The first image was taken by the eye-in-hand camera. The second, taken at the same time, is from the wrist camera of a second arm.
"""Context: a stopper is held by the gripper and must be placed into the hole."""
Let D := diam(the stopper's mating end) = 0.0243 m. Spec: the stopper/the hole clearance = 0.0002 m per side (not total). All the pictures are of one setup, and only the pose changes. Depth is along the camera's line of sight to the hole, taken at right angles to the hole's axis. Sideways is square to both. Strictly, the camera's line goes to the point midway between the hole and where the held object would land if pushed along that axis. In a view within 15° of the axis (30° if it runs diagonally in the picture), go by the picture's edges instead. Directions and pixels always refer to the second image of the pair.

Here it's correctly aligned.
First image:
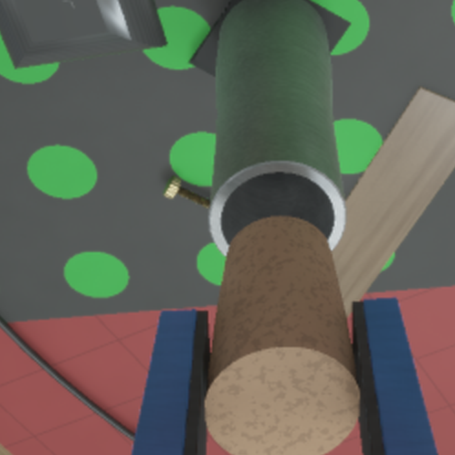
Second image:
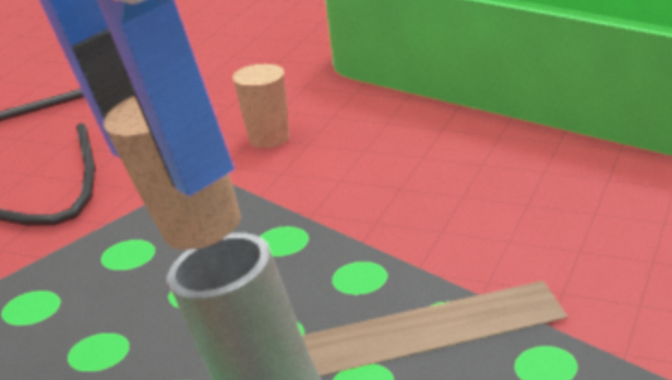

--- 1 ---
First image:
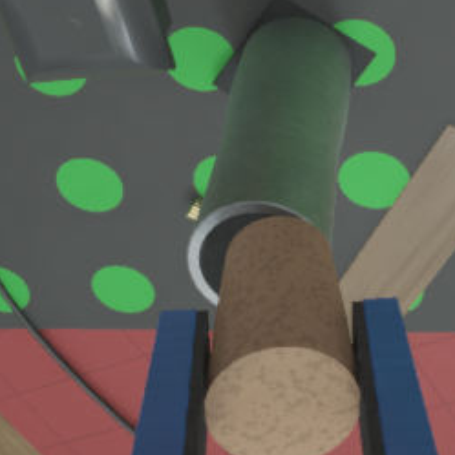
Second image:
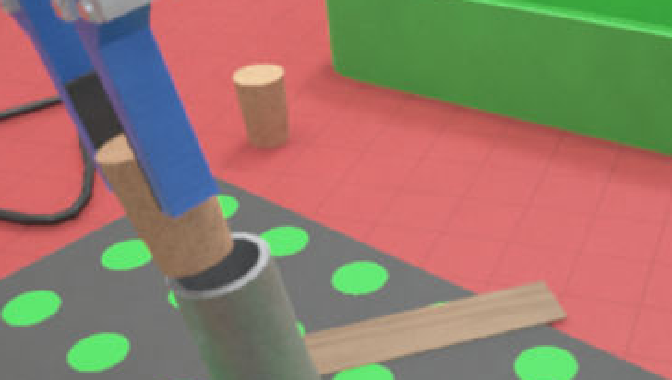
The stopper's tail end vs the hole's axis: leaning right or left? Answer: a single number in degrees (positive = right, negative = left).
-1.8
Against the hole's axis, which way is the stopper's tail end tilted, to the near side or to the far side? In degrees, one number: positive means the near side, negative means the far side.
-6.9
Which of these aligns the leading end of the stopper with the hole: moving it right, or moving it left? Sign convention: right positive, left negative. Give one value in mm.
4.5
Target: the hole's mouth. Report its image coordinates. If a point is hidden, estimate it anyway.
(218, 263)
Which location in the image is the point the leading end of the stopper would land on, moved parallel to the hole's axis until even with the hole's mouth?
(200, 263)
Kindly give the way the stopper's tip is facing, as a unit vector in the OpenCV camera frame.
[0.26, 0.83, 0.50]

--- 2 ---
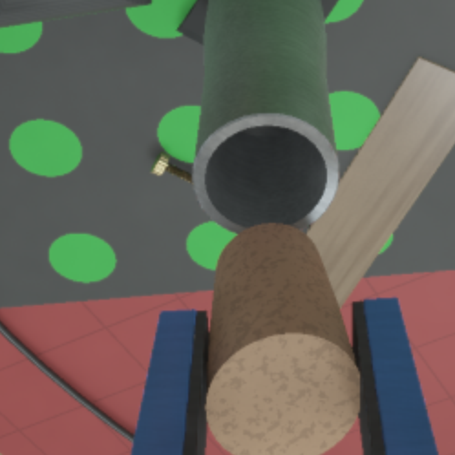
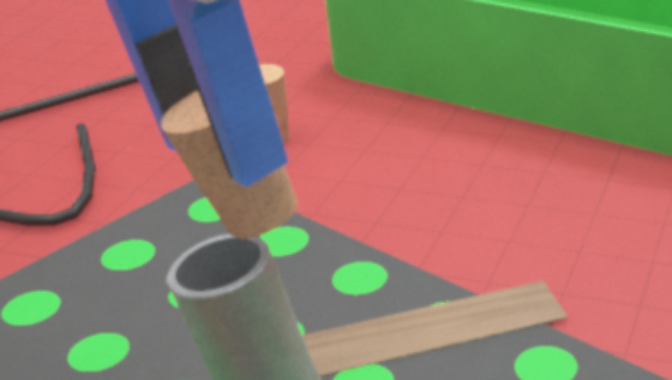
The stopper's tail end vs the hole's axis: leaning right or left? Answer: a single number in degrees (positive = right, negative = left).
-6.1
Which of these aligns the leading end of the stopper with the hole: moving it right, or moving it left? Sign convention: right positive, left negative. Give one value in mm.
-16.4
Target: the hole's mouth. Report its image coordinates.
(218, 263)
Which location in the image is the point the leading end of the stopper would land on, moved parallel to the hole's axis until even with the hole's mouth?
(268, 231)
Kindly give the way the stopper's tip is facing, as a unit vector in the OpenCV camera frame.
[0.30, 0.76, 0.58]

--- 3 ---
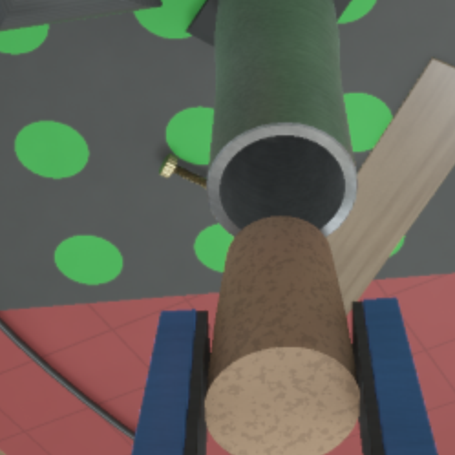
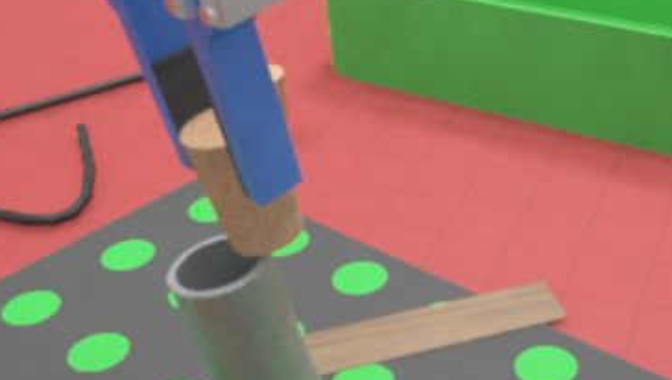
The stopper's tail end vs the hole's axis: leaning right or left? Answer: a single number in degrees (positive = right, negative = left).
0.0
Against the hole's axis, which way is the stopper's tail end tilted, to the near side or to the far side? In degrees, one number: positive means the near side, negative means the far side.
0.0
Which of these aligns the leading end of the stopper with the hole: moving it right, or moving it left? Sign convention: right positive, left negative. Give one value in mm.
-15.9
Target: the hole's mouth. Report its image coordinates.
(218, 263)
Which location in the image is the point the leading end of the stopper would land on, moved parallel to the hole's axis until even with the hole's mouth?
(267, 234)
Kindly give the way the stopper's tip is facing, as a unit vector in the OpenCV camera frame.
[0.19, 0.79, 0.59]

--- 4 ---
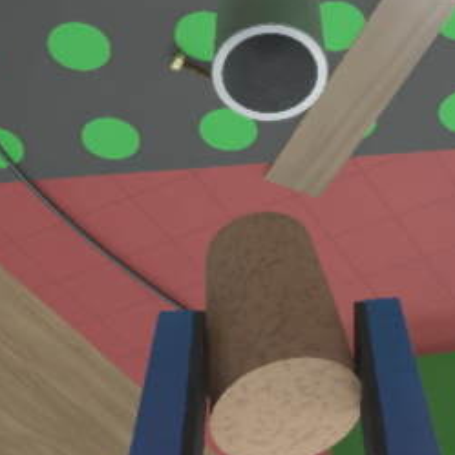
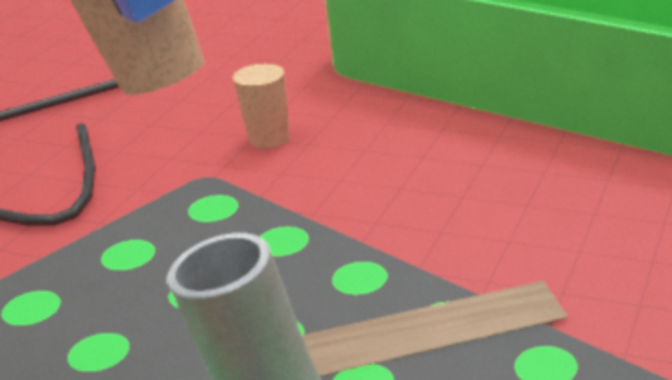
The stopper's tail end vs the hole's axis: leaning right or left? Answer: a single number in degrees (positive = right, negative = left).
-2.6
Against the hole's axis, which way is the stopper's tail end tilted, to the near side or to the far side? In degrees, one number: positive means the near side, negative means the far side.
-7.0
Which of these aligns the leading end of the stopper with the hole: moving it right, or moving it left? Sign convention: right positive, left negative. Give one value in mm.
-5.2
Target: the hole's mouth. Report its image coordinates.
(218, 263)
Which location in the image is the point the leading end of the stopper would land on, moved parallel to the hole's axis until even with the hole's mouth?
(236, 258)
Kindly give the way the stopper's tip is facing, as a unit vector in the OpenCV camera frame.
[0.27, 0.82, 0.50]
